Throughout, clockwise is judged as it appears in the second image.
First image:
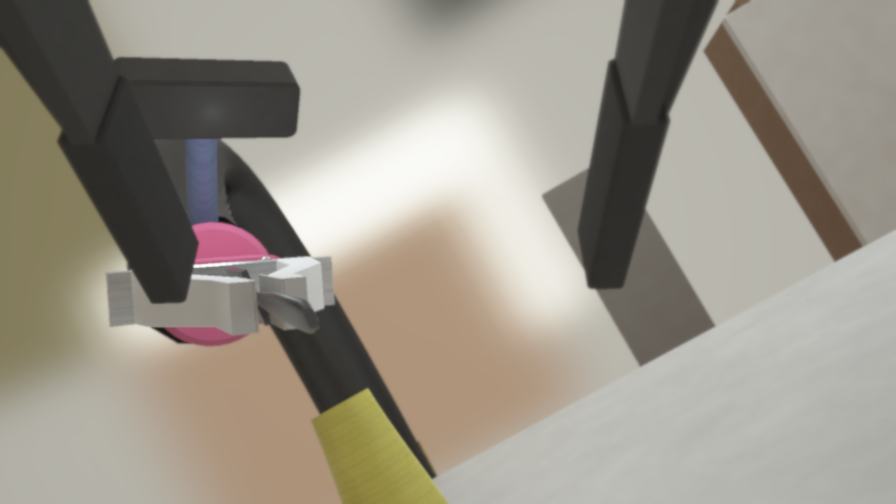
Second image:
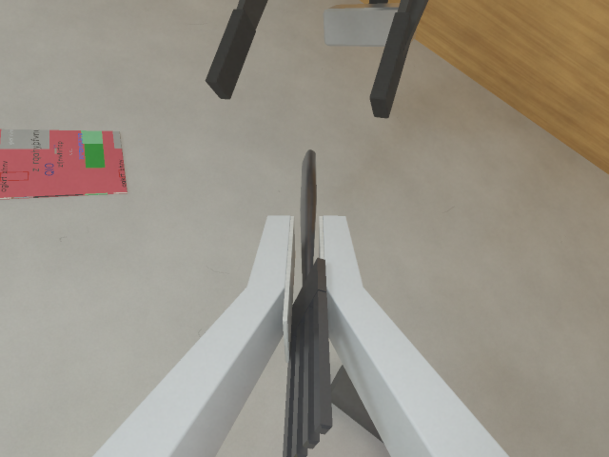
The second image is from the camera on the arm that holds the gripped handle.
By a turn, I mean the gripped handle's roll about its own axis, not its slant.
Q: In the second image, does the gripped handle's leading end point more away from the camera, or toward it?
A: Away

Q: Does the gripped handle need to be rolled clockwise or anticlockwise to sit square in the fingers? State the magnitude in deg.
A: Anticlockwise, 21 degrees

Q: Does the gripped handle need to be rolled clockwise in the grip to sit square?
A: No
